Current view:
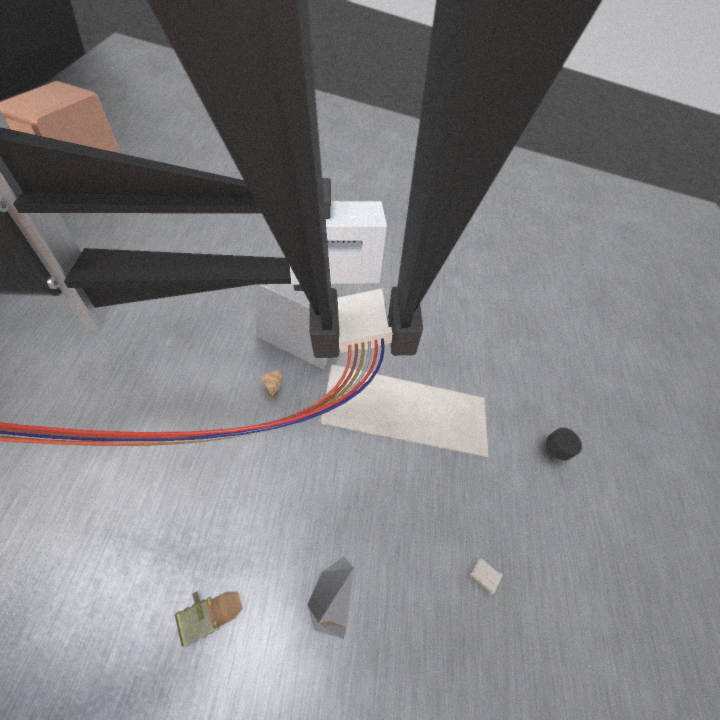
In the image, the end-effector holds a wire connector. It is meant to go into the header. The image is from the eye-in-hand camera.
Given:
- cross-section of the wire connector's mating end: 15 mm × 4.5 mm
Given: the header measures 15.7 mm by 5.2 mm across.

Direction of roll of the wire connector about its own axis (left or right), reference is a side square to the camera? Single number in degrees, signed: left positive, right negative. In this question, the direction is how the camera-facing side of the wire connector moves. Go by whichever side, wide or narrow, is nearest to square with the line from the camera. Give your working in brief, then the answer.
Across its leading end, its midline runs from [338, 302] to [383, 292]
Square to the camera, that would run from [337, 300] to [383, 294]
So it's rolled about 7° left
Answer: 7
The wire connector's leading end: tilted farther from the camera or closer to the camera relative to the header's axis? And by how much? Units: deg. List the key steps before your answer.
If it were straight, the wire connector would be seen about 44° from end-on
It's seen about 45° from end-on
Its rear end leans 45 - 44 = 1° farther from the camera, so its leading end points closer to the camera
Answer: closer, 1°
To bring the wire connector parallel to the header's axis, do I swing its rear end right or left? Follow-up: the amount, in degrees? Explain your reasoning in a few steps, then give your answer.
Leading end at [360, 297]
10 mm back along its center line: [363, 319]
If it were straight, that would be at [363, 319]
The difference has a component of 0.3 px left
At about 3.2 px/mm, that's 0.3 / 3.2 = 0.1 mm
Its rear end leans asin(0.1 / 10) = 1° that way, so its leading end points right
Answer: right, 1°
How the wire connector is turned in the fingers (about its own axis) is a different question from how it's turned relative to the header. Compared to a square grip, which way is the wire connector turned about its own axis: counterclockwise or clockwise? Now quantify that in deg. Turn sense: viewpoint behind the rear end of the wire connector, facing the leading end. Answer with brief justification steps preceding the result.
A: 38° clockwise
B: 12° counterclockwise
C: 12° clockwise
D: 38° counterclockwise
Across its leading end, its midline runs from [338, 302] to [383, 292]
Square in the fingers, that would run from [337, 298] to [383, 296]
So it's rolled about 12° counterclockwise
Answer: B
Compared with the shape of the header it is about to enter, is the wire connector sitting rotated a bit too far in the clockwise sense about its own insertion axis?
No
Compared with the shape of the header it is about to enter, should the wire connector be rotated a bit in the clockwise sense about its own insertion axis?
Yes
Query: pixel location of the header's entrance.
[341, 246]
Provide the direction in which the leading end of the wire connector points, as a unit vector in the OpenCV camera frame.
[-0.08, -0.78, 0.61]
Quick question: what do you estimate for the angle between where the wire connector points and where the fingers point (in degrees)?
79°
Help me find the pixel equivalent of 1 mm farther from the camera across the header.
2.2
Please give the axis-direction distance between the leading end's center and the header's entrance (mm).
27.3 mm
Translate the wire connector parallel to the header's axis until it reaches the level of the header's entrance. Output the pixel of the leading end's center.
[353, 245]
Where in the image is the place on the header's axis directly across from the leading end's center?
[346, 297]
